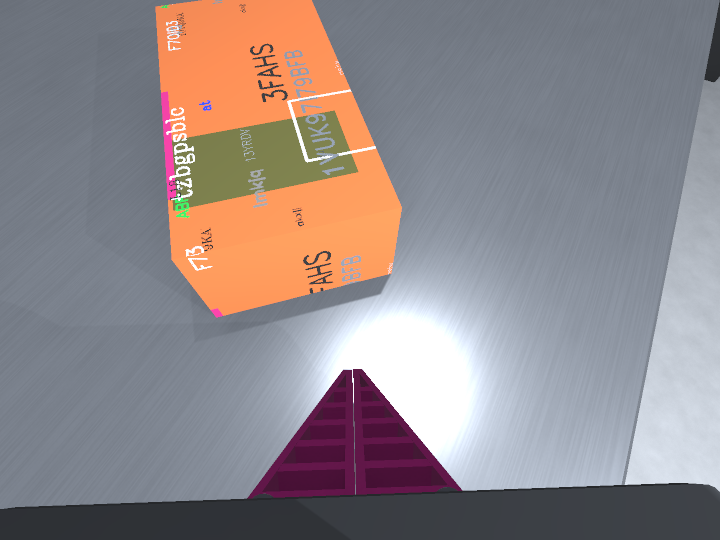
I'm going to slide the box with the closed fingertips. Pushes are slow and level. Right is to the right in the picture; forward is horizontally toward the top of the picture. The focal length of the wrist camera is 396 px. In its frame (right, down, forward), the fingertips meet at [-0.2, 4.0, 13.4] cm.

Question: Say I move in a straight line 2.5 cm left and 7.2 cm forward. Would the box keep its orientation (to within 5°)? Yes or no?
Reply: Yes
